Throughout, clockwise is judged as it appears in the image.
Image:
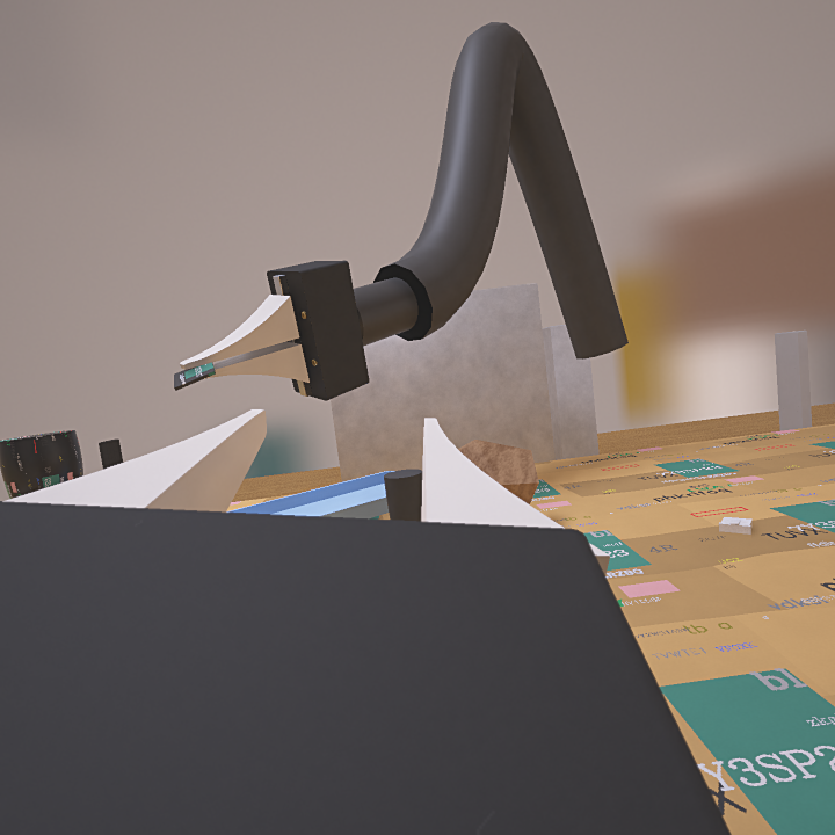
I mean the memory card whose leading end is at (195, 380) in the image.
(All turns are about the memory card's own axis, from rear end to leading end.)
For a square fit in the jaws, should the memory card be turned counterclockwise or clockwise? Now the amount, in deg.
clockwise, 10°
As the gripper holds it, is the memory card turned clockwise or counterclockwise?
counterclockwise
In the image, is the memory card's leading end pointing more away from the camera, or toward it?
toward
